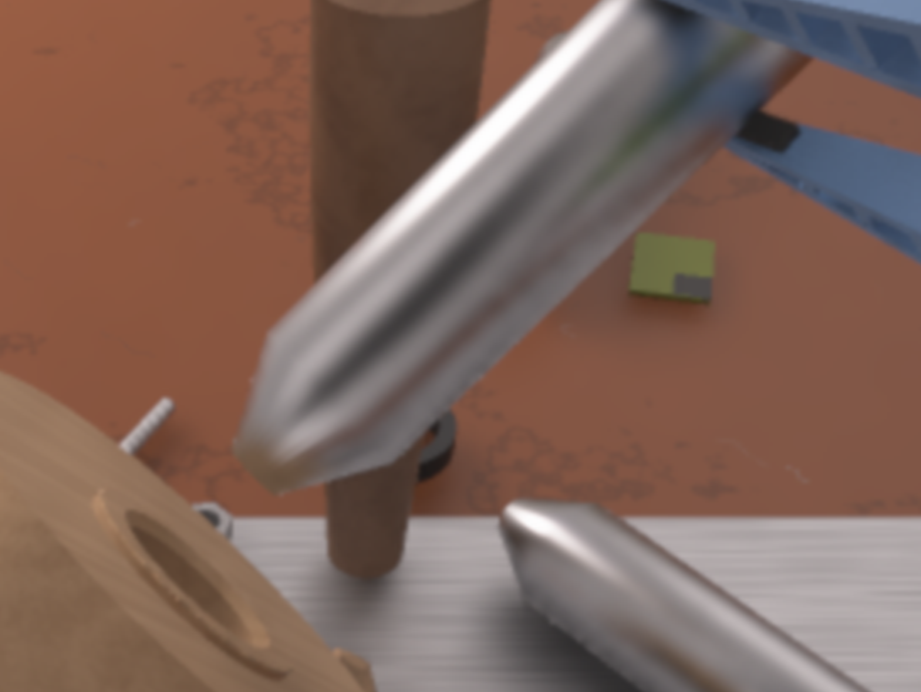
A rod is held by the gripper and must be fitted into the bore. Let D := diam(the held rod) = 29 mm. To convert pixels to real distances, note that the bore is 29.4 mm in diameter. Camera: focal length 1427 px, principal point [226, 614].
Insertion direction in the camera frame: [-0.68, 0.70, 0.20]
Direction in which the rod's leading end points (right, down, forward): [-0.71, 0.68, 0.16]

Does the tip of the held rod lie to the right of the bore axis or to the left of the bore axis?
Left

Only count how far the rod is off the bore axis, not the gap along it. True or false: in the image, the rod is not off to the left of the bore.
False
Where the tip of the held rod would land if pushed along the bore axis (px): [169, 560]
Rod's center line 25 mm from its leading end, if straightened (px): [360, 358]

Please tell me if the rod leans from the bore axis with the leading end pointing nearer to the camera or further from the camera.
Nearer

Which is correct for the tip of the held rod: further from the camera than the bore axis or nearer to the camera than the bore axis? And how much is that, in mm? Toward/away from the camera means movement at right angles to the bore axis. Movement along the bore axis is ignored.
Hard to tell from this view: somewhere between 9.0 mm nearer and 3.0 mm further. I'd look again from closer, or from another side.
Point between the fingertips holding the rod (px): [656, 39]
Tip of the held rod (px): [252, 472]

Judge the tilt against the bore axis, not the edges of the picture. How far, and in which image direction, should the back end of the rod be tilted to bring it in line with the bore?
2° to the left
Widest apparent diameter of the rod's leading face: 64 px
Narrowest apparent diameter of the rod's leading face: 5 px
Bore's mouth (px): [198, 578]
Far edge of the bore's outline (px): [209, 566]
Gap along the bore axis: 20.0 mm
